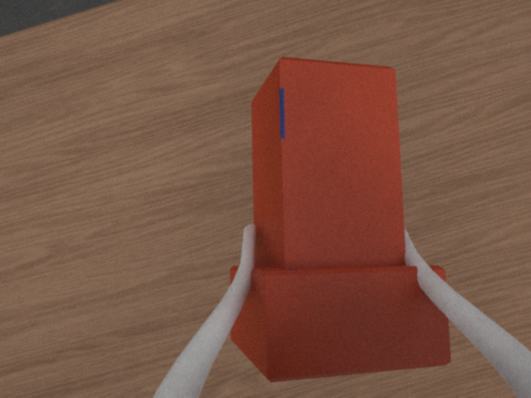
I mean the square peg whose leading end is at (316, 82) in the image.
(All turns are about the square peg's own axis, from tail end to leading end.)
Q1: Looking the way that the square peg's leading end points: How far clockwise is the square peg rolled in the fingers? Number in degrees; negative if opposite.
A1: +17.6

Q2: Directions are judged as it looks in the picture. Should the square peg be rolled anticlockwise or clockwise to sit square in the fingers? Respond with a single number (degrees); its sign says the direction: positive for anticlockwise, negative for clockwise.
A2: +17.6

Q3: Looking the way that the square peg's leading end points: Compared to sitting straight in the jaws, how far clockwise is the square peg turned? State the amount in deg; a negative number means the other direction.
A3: +17.6

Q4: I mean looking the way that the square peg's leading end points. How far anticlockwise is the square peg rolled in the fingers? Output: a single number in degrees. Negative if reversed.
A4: -17.6
